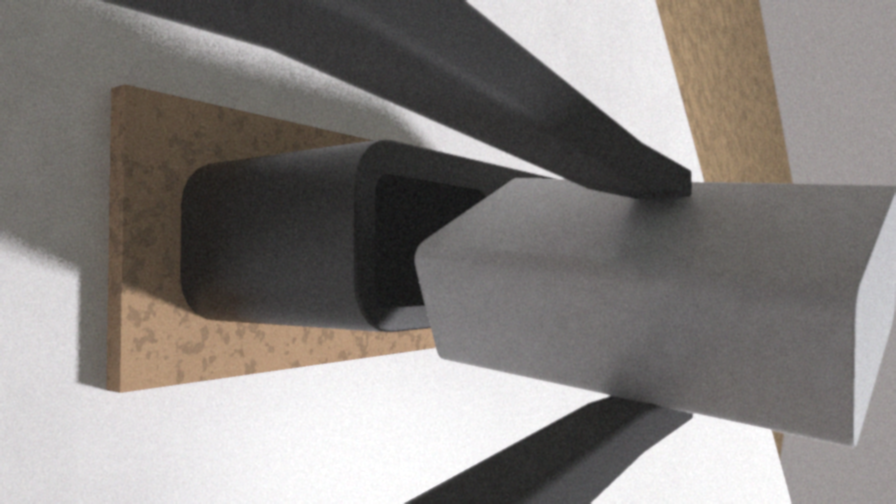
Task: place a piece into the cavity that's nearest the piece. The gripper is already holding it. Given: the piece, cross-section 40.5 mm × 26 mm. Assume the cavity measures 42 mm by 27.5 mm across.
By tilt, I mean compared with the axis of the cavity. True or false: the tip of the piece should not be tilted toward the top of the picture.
True
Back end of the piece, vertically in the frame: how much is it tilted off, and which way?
5°, down
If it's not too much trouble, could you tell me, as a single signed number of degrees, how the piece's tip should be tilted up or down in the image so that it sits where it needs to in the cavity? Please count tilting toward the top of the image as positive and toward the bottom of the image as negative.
-5°
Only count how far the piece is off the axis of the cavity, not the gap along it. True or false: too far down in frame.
True
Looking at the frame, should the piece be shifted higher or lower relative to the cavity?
Higher
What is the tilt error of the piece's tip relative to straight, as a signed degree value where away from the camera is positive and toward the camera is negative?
+2°
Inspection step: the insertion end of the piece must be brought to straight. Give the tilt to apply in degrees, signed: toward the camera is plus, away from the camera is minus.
2°
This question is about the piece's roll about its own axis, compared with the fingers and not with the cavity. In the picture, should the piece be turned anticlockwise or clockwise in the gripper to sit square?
clockwise
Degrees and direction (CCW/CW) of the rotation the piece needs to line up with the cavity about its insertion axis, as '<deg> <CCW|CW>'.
27 CW
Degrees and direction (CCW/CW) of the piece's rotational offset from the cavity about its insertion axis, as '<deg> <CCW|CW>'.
27 CCW
